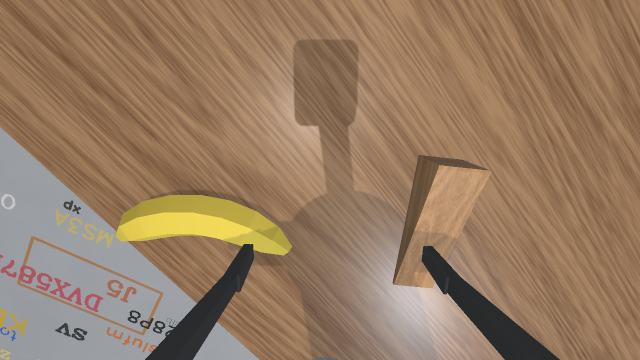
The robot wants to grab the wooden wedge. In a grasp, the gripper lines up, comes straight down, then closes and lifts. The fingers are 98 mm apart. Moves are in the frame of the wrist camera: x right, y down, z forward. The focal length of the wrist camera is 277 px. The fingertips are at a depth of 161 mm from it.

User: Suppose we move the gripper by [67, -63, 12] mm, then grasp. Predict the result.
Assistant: The fingers miss it, and close on air.
